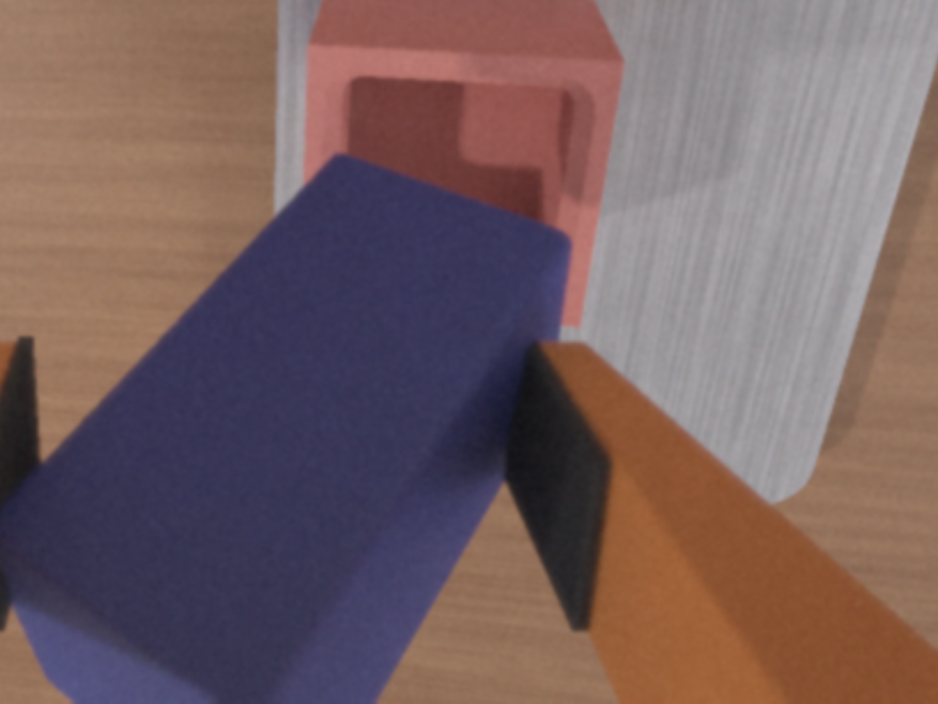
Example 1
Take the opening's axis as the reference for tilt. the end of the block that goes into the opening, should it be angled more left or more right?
left
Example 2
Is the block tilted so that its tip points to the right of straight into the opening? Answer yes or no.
yes
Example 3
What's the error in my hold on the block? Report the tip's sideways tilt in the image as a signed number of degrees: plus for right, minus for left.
27.8°
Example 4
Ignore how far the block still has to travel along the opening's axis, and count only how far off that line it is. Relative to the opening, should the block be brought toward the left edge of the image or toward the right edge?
It should be brought toward the right edge.
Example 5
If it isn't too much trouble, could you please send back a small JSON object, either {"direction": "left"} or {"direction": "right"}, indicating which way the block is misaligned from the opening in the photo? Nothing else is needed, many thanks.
{"direction": "left"}
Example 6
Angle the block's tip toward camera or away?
away
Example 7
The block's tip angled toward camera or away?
toward
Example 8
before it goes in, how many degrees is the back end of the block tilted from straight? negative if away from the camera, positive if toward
-13.6°
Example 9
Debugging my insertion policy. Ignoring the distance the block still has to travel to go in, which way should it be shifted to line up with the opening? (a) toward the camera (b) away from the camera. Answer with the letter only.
b
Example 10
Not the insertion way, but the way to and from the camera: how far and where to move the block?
1.9 mm farther from the camera
